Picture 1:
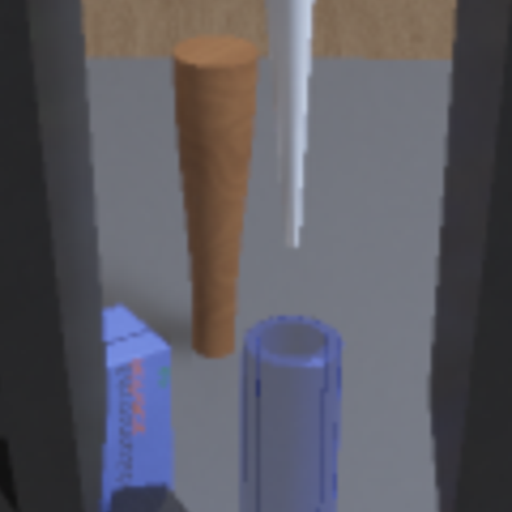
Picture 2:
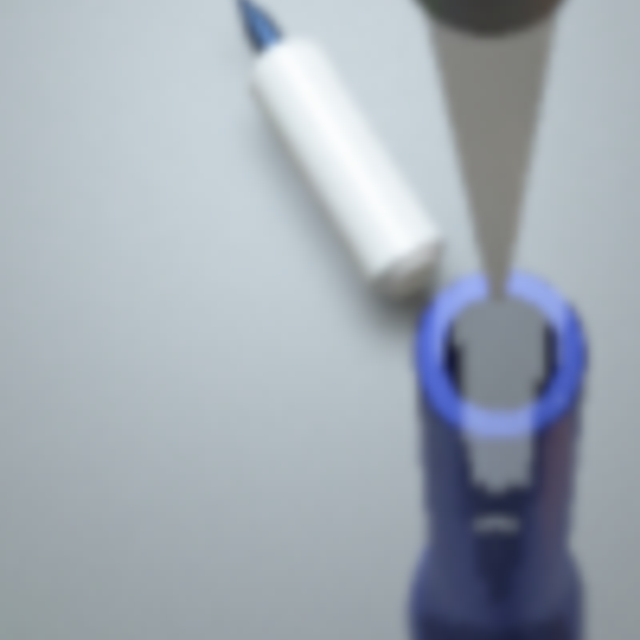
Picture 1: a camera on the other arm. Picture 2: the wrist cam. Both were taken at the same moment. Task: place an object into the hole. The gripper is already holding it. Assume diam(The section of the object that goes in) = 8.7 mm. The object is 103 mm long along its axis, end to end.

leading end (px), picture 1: x=292, y=244
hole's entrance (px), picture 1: x=292, y=339
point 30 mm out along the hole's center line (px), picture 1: x=297, y=147
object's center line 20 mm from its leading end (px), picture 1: x=290, y=110
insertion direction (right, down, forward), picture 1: [-0.03, 0.87, 0.49]
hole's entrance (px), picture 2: x=500, y=352
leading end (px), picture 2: x=497, y=288
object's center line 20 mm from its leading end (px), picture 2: x=495, y=190
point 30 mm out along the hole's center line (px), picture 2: x=503, y=200
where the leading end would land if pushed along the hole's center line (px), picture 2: x=496, y=358
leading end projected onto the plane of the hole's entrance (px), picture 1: x=289, y=337

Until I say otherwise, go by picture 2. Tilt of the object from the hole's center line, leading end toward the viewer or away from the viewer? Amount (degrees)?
3 degrees away

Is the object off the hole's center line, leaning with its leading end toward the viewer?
no
